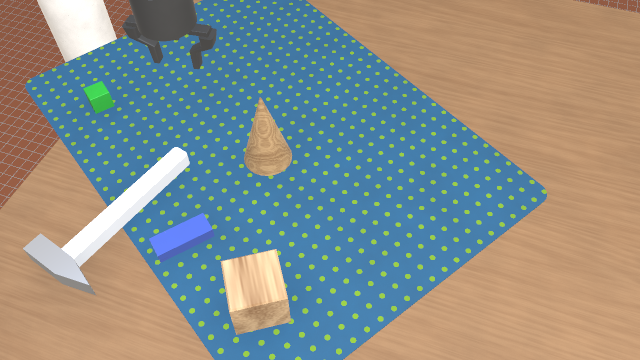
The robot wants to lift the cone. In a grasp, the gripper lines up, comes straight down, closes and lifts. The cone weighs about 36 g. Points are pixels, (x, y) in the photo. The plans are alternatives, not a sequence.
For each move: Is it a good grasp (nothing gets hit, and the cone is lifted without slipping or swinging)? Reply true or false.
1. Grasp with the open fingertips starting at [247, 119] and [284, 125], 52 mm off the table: true
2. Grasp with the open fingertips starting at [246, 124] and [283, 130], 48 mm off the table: true
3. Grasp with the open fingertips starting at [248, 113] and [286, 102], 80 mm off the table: false
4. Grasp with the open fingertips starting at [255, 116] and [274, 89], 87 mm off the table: false
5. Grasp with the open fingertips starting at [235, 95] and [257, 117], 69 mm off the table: false
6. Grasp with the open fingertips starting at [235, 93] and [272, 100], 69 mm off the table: false
